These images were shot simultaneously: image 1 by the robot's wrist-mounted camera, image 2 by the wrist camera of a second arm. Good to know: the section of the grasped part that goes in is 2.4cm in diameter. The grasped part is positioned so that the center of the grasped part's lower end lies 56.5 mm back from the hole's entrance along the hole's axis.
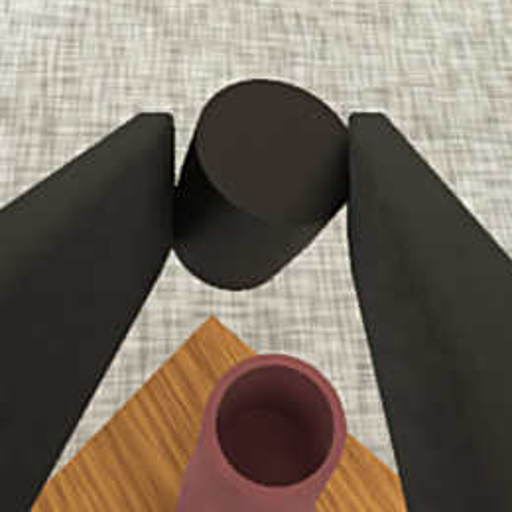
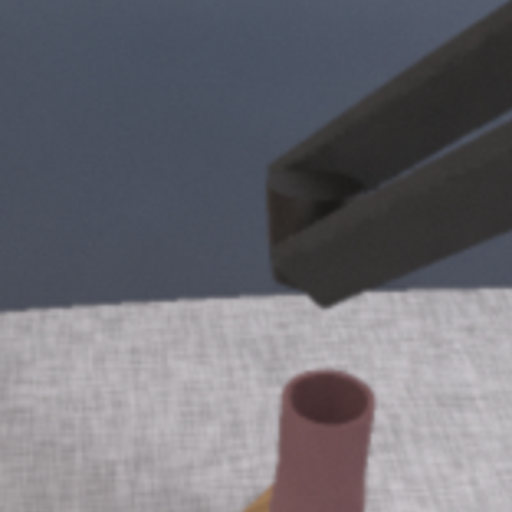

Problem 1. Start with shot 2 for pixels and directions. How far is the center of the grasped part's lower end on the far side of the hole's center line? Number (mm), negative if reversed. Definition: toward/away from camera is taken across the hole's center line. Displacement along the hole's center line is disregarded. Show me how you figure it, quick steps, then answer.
Shot 2: lower end at x=310, y=275, hole at x=328, y=398
Shot 1: lower end at x=229, y=232, hole at x=275, y=423
Let g be the gap along the axis, d the offset away from shot 2's camera, and s the offset to the right in shot 2
s ≈ -8.4 mm
In shot 2 it looks 32.4 mm out along the axis: 0.77 g + 0.64 d + 0.01 s = 32.4
In shot 1 it looks -18.6 mm across the axis (right is positive): 0.98 d + 0.22 s = -18.6
Solving: g = 56.4 mm, d = -17.1 mm
Answer: -17.1
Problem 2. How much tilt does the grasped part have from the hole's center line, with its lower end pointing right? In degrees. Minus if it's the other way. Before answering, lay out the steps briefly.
Lower end at x=310, y=275
20 mm back along its center line: x=314, y=205
If it were straight, that would be at x=315, y=211
The difference has a component of 1.7 px left
At about 3.88 px/mm, that's 1.7 / 3.88 = 0.4 mm
Its back end leans asin(0.4 / 20) = 1° that way, so its lower end points right
Answer: 1
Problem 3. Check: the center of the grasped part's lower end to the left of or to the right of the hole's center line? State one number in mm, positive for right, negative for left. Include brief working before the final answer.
Lower end at x=310, y=275, hole at x=328, y=398
Gap along the axis ≈ 56.5 mm
Pushed straight in, it lands at x=297, y=432
Its miss has a component of 27.5 px left
Scale that way ≈ 3.25 px/mm
Offset = 27.5 / 3.25 = 8.5 mm
Answer: -8.5
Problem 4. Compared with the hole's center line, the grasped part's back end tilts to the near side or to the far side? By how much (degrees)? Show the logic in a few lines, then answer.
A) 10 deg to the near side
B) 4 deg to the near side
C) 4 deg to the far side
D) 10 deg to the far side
If it were straight, the grasped part would be seen about 57° from end-on
It's seen about 67° from end-on
Its back end leans 67 - 57 = 10° to the far side, so its lower end points to the near side
Answer: D
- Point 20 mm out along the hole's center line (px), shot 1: x=290, y=386
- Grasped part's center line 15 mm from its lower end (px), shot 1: x=256, y=186
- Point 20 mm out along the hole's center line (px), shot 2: x=333, y=348
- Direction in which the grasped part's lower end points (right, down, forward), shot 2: [-0.03, 0.82, 0.58]
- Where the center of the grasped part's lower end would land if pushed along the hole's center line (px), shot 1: x=202, y=367
